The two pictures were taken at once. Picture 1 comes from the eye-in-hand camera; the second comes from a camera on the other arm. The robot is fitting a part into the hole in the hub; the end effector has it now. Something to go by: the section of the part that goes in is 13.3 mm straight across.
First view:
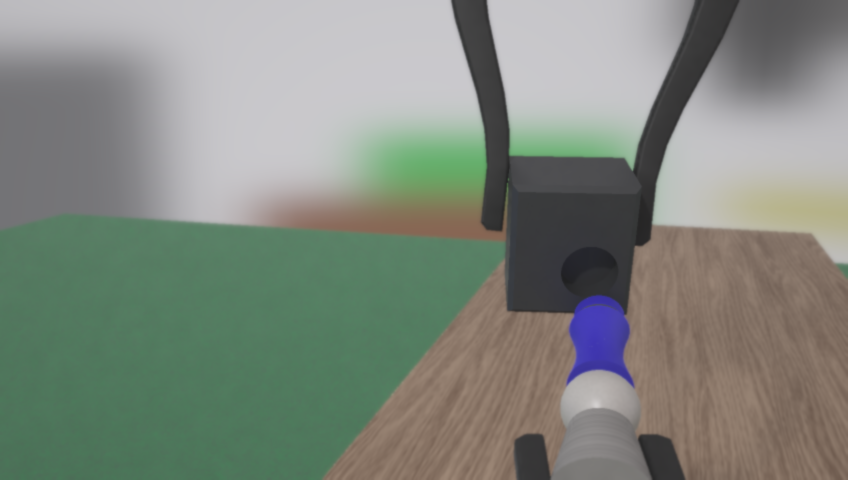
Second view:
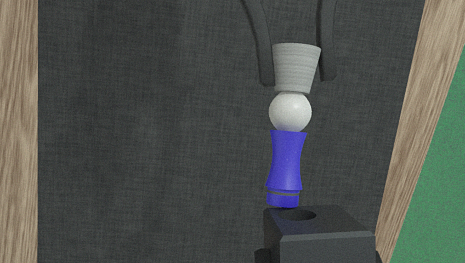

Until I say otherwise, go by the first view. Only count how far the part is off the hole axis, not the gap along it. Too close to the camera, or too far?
Too far.
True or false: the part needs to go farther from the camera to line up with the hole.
False
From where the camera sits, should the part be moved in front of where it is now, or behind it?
in front
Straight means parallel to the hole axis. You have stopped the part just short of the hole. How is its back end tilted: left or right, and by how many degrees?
Left, 8°
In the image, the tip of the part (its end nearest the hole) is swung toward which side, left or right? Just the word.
right
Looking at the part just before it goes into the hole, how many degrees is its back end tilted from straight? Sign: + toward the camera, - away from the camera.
-2°
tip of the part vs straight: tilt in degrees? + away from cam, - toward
-2°
